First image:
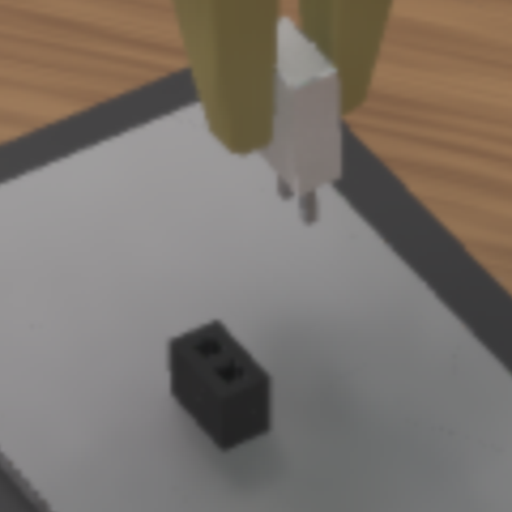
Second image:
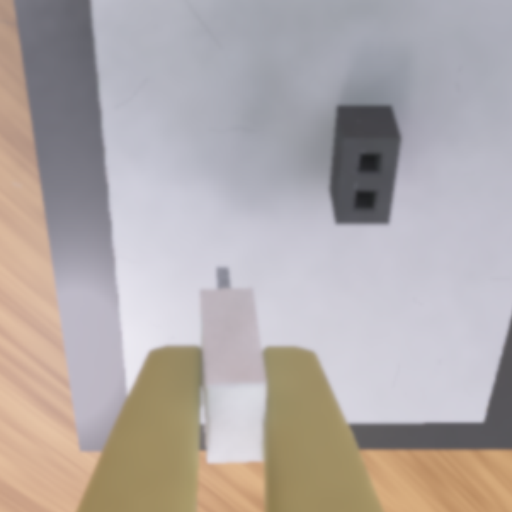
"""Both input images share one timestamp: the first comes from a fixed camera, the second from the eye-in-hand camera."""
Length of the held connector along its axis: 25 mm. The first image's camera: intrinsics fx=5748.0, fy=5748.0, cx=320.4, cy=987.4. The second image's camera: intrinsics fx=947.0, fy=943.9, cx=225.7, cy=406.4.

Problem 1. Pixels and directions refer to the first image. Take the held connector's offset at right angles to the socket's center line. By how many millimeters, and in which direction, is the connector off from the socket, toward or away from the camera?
18.4 mm away from the camera
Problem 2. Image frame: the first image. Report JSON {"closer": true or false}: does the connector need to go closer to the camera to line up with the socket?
{"closer": true}
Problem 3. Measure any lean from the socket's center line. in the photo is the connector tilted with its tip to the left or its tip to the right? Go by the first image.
right
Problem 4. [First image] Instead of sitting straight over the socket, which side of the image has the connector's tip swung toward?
Right
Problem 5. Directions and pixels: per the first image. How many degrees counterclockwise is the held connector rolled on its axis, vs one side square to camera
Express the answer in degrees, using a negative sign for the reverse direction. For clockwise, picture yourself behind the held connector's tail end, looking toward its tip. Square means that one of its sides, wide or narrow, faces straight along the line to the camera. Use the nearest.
30
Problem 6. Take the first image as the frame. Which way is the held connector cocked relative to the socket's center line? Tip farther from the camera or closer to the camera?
Farther
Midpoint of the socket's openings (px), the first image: (219, 358)
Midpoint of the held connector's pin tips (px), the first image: (297, 207)
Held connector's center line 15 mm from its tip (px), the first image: (293, 115)
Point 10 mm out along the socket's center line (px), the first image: (217, 296)
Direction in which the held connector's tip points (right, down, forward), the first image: [0.03, 0.61, 0.79]
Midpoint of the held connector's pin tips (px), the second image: (222, 289)
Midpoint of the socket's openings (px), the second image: (367, 182)
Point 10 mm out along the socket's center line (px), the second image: (377, 227)
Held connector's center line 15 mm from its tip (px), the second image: (229, 365)
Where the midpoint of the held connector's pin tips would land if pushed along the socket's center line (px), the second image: (222, 256)
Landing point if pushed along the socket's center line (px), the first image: (298, 252)
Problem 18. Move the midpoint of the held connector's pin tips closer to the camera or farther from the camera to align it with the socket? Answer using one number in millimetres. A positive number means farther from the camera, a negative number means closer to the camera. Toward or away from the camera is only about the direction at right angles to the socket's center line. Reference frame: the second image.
-8.0
